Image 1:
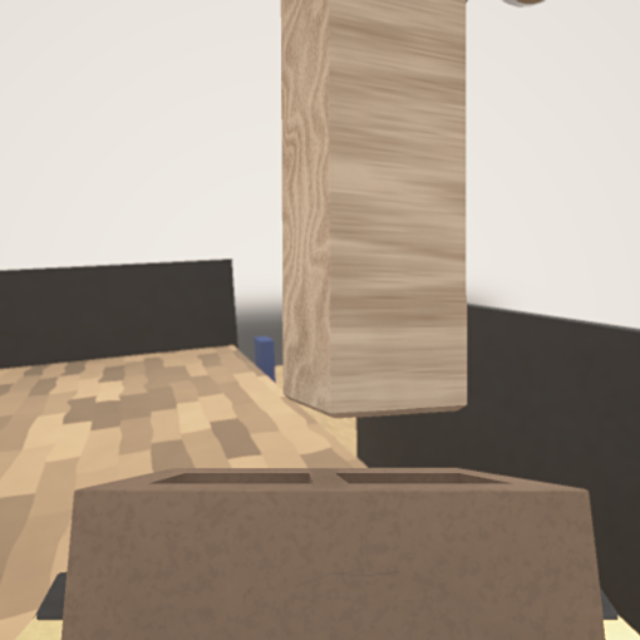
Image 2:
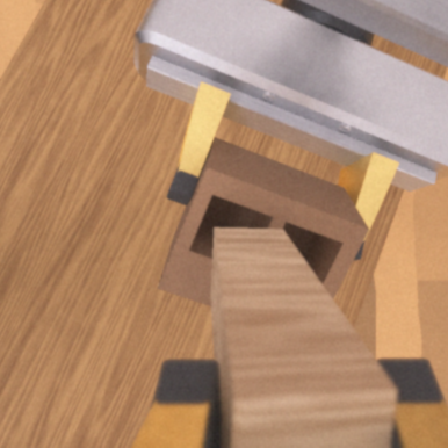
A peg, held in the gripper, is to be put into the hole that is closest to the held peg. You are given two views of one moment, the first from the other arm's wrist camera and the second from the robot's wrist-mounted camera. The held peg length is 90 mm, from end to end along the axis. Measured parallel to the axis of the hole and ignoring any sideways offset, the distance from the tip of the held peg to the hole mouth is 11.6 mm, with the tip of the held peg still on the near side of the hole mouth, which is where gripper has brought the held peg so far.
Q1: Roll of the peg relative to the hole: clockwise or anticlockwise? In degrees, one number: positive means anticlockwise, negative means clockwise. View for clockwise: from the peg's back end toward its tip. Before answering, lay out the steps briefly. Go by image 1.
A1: Across its tip, its midline runs from x=309, y=408 to x=420, y=401
Matched to the hole, that would run from x=305, y=405 to x=428, y=404
So it's rolled about 19° anticlockwise
Answer: 19
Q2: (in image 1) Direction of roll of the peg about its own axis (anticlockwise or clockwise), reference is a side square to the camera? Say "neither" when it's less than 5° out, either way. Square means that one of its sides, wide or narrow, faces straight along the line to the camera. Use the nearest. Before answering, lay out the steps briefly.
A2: Across its tip, its midline runs from x=309, y=408 to x=420, y=401
Square to the camera, that would run from x=306, y=403 to x=430, y=405
So it's rolled about 27° anticlockwise
Answer: anticlockwise
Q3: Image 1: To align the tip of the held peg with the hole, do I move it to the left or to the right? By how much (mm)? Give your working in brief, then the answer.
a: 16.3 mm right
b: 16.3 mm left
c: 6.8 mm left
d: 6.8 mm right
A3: Tip at x=367, y=404, hole at x=412, y=477
Gap along the axis ≈ 11.6 mm
Pushed straight in, it lands at x=369, y=477
Its miss has a component of 43.2 px to the left
Scale that way ≈ 6.37 px/mm
Offset = 43.2 / 6.37 = 6.8 mm
Answer: d
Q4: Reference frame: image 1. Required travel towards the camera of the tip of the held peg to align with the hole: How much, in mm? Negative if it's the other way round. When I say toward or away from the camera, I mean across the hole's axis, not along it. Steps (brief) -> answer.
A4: Image 1: tip at x=367, y=404, hole at x=412, y=477
Image 2: tip at x=246, y=261, hole at x=230, y=233
Let g be the gap along the axis, d the offset away from image 1's camera, and s the offset to the right in image 1
s ≈ -6.8 mm
In image 1 it looks 11.6 mm out along the axis: 1.0 g + 0.07 d = 11.6
In image 2 it looks 8.6 mm out along the axis: 0.45 g + 0.77 d - 0.45 s = 8.6
Solving: g = 11.6 mm, d = 0.4 mm
Answer: 0.4
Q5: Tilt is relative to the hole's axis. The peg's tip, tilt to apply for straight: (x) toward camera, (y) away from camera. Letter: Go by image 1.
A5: x
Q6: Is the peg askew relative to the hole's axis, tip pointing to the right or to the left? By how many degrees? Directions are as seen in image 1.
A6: left, 2°
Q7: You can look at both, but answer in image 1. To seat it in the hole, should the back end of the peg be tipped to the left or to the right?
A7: left
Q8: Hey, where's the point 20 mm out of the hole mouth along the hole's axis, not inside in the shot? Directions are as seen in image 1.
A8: x=406, y=353
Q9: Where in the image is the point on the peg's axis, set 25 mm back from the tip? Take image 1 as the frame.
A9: x=366, y=254
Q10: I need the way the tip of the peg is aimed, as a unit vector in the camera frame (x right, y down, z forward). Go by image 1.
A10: [0.01, 1.00, 0.01]
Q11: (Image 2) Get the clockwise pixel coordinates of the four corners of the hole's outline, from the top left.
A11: x=212, y=194, x=273, y=217, x=248, y=271, x=188, y=250
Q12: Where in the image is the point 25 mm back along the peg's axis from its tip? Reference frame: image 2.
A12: x=255, y=290
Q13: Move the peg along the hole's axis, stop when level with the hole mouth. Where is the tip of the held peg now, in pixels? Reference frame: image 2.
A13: x=246, y=244
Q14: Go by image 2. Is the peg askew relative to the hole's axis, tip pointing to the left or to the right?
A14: left
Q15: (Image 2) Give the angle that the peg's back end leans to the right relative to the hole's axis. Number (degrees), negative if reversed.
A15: 5
